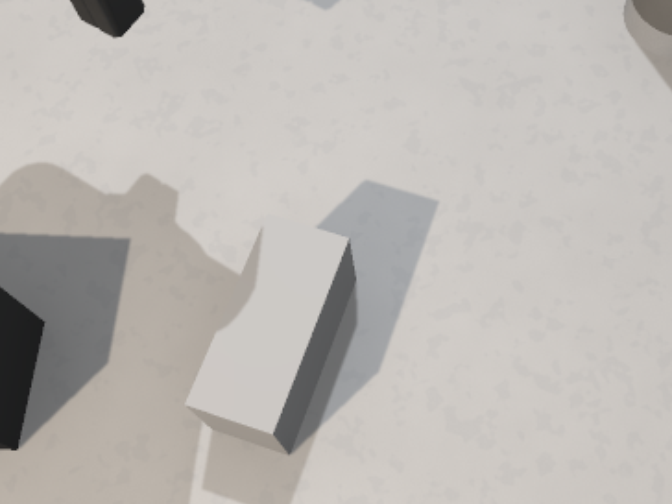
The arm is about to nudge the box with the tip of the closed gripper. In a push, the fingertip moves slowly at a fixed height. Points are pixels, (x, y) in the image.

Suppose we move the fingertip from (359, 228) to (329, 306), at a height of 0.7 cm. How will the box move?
It slides, and turns clockwise by about 15° (seen from above).
